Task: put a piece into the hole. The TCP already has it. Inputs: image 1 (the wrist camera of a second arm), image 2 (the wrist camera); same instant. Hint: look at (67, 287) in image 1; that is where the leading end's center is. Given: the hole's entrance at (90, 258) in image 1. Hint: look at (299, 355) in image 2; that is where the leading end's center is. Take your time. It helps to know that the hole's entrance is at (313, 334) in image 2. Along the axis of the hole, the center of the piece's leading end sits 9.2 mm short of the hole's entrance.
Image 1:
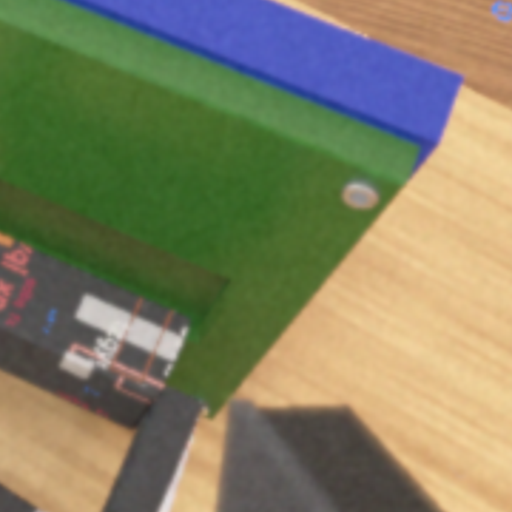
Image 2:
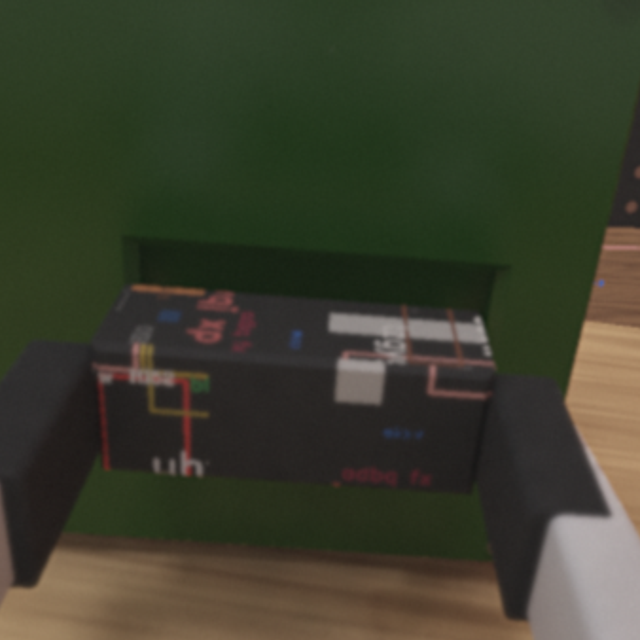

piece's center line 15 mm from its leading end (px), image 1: (40, 344)
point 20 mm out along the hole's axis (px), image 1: (54, 332)
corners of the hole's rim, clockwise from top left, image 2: (135, 248), (498, 276), (474, 412), (142, 388)
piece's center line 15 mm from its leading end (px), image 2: (293, 405)
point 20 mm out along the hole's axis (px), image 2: (307, 396)
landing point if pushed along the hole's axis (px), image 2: (302, 329)
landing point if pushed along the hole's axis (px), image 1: (83, 253)

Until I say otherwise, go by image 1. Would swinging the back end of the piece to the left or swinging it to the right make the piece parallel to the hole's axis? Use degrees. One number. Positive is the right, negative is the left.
0

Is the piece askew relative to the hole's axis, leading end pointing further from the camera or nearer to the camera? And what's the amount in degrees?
0°

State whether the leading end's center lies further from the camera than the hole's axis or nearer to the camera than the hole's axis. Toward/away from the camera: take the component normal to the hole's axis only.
nearer

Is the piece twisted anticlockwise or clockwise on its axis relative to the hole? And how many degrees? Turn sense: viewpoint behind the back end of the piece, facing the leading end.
0°

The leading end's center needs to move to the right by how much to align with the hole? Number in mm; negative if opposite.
+2

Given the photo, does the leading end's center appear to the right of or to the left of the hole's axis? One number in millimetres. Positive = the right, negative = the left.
-2
